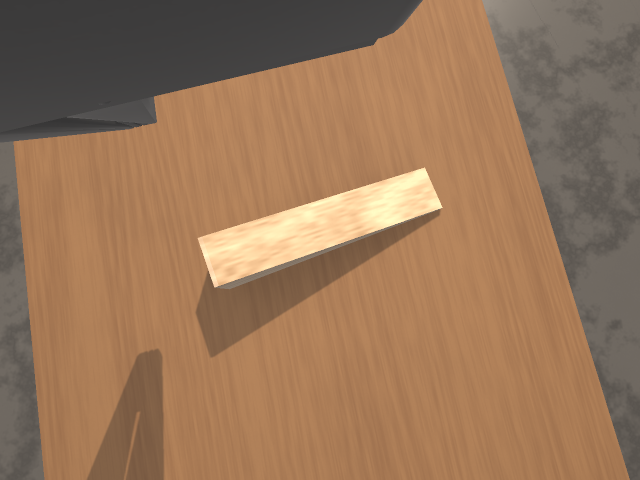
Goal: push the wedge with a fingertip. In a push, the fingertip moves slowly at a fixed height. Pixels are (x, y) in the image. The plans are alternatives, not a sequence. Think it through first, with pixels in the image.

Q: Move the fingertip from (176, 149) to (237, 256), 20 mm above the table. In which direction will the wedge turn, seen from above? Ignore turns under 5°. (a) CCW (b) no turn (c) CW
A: Center of mass: (299, 235)
Looking along the push, its line passes 30 mm right of the center of mass.
Pushing on the right turns it counterclockwise.
Answer: a

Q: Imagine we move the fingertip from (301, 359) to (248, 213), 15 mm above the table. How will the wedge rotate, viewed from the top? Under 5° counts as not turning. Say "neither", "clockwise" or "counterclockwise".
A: Center of mass: (299, 235)
Looking along the push, its line passes 19 mm left of the center of mass.
Pushing on the left turns it clockwise.
Answer: clockwise

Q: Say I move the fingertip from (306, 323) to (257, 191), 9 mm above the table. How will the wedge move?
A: Center of mass: (299, 235)
Looking along the push, its line passes 12 mm left of the center of mass.
Pushing on the left turns it clockwise.
Answer: It slides, and turns clockwise by about 35° (seen from above).

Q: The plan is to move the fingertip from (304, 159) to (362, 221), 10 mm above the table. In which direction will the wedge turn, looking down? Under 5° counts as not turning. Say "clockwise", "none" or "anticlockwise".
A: Center of mass: (299, 235)
Looking along the push, its line passes 28 mm left of the center of mass.
Pushing on the left turns it clockwise.
Answer: clockwise

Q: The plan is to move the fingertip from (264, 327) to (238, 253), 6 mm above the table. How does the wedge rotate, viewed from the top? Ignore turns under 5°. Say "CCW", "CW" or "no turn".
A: Center of mass: (299, 235)
Looking along the push, its line passes 32 mm left of the center of mass.
Pushing on the left turns it clockwise.
Answer: CW

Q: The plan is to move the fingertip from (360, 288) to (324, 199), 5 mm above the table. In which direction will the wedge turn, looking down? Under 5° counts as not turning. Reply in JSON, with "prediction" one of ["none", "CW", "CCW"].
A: Center of mass: (299, 235)
Looking along the push, its line passes 19 mm right of the center of mass.
Pushing on the right turns it counterclockwise.
Answer: {"prediction": "CCW"}
